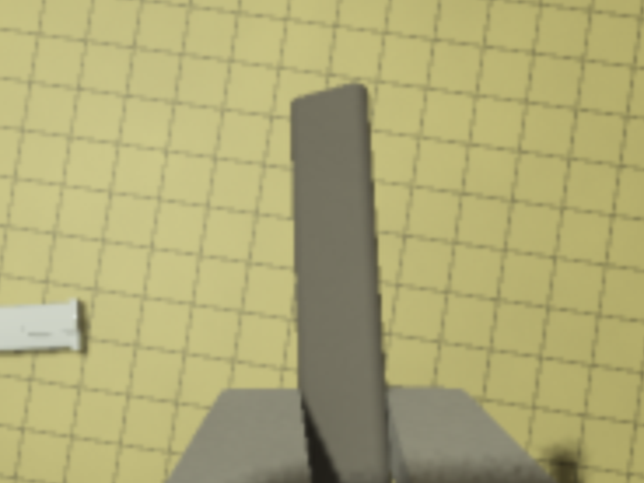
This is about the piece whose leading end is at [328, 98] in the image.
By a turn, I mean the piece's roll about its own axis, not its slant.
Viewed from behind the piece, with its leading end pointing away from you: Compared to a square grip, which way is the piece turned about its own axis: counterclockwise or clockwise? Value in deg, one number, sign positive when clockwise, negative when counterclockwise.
-24
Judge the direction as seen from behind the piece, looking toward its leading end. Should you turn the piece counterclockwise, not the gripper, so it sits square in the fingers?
No
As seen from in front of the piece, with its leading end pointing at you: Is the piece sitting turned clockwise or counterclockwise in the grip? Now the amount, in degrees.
Clockwise, 24 degrees
